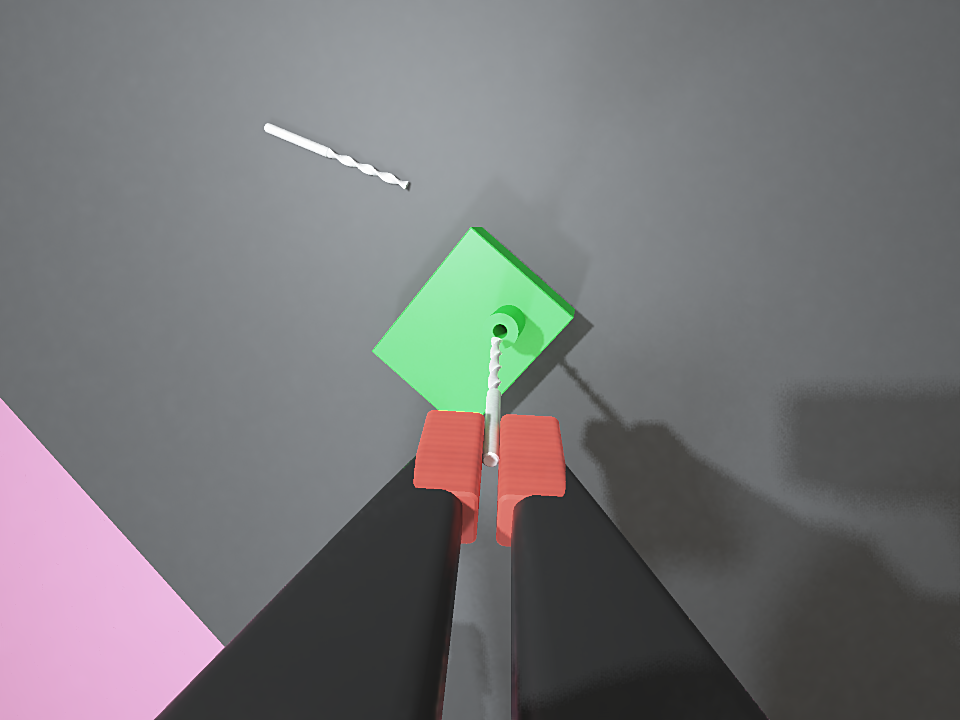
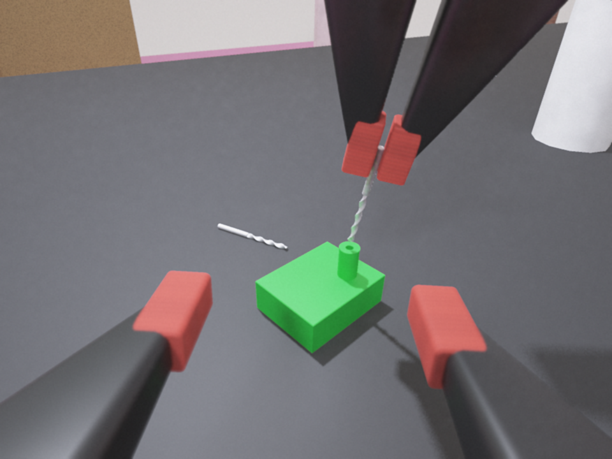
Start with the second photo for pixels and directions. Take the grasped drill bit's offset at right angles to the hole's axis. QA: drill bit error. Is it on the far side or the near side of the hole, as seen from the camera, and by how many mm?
Near side, 1.3 mm
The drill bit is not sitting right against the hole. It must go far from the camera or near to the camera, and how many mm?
Far from the camera, by 1.3 mm.
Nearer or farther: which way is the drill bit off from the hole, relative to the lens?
Nearer
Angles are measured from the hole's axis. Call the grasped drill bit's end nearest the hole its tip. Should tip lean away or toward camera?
toward
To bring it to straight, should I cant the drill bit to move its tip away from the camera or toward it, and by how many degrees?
Tip toward the camera, 12°
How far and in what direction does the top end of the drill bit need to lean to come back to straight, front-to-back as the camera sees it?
12° away from the camera
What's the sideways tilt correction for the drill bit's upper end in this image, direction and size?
Left, 9°
